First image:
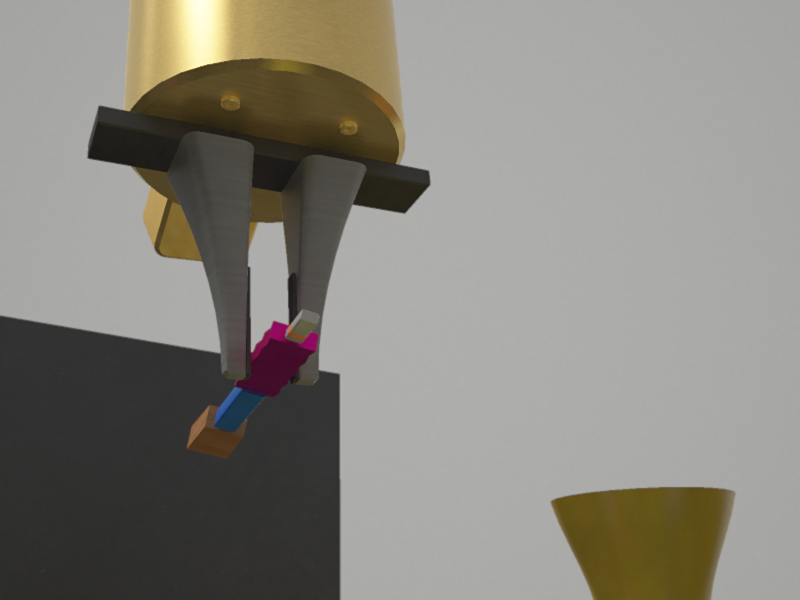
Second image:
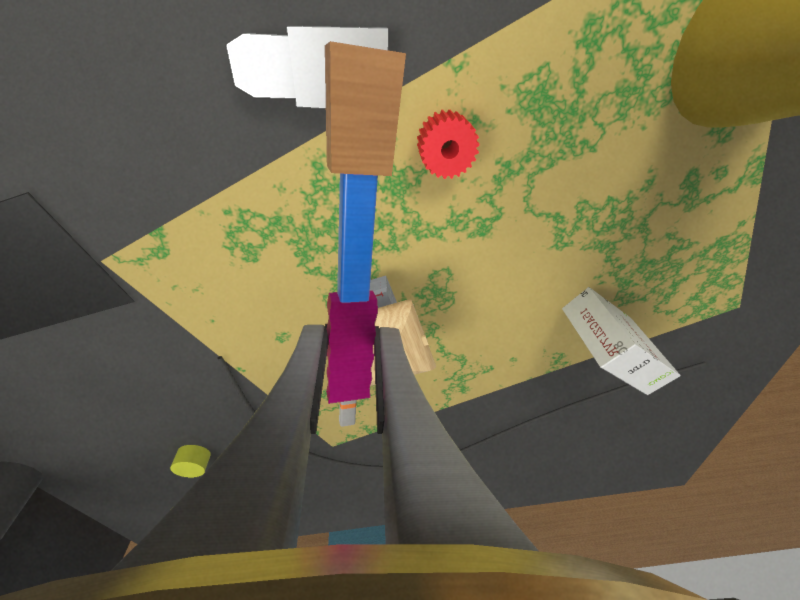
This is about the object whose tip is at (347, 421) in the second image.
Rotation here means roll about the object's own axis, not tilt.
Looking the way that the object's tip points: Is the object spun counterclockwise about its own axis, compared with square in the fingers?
Yes
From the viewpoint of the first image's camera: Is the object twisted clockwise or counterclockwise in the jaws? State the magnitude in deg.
12° clockwise
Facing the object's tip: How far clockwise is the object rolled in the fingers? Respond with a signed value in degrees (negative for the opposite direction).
12
